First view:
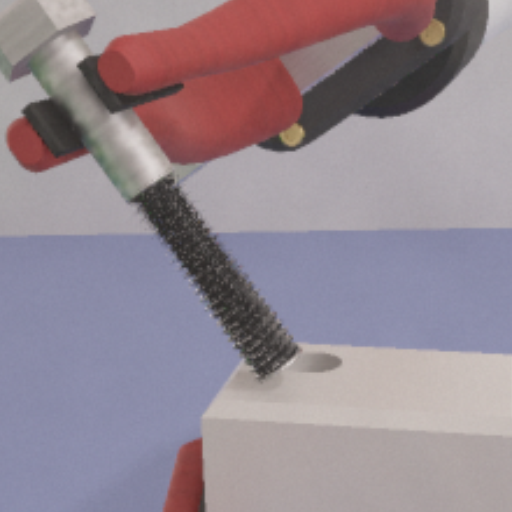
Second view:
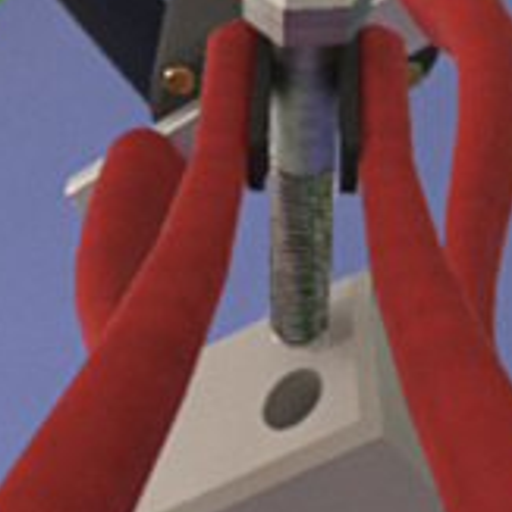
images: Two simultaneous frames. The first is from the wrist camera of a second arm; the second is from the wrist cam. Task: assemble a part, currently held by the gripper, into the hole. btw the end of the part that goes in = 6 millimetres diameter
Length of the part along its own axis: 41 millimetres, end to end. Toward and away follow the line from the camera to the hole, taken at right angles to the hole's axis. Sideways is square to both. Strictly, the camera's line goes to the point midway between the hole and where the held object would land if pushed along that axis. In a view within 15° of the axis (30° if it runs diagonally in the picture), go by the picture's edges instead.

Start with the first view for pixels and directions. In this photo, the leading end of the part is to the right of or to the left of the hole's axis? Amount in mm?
3 mm left
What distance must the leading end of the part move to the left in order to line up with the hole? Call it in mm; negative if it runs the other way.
-3
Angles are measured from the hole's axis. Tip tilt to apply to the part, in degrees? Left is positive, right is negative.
+34°
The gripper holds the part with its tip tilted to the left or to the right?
The tip is tilted to the right.
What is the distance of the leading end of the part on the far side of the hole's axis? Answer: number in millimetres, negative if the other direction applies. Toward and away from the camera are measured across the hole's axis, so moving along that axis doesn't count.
-6
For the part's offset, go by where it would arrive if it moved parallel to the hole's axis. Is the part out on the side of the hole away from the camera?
No
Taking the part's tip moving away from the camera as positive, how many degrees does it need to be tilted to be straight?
9°
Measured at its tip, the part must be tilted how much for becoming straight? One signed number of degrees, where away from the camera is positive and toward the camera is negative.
+9°
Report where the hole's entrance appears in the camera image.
(310, 362)
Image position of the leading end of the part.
(281, 367)
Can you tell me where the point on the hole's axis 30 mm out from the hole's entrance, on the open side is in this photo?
(308, 72)
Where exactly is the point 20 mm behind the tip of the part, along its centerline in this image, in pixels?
(163, 203)
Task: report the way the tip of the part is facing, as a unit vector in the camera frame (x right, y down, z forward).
[0.56, 0.79, 0.25]
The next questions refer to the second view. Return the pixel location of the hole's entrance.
(292, 398)
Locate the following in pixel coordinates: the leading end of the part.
(297, 327)
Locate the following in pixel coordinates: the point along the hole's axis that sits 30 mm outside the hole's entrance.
(93, 200)
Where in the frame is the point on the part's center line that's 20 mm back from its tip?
(302, 171)
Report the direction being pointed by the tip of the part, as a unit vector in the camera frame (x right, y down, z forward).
[-0.03, 0.83, 0.56]
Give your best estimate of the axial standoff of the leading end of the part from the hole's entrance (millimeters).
2
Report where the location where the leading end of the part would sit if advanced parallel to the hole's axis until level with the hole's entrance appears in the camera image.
(307, 337)
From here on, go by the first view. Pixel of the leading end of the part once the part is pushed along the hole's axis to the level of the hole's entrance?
(281, 382)
